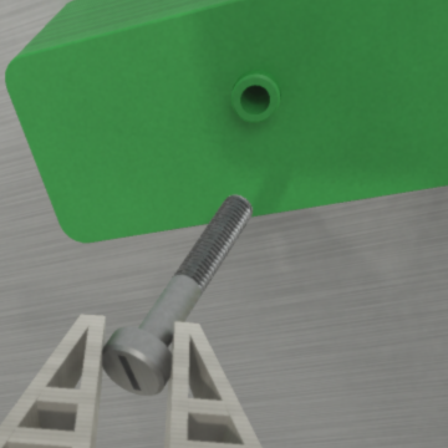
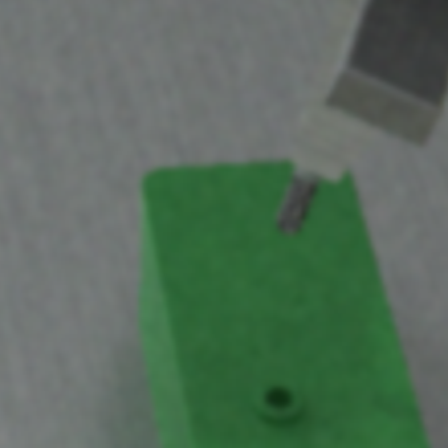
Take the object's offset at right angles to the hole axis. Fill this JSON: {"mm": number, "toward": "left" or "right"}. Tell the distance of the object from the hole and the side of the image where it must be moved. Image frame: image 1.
{"mm": 1, "toward": "left"}
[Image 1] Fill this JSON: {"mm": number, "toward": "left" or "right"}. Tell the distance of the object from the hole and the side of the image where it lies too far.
{"mm": 1, "toward": "right"}
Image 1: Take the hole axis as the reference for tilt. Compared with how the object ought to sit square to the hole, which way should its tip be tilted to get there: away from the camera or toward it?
Away from the camera
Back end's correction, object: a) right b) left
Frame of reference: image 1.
a
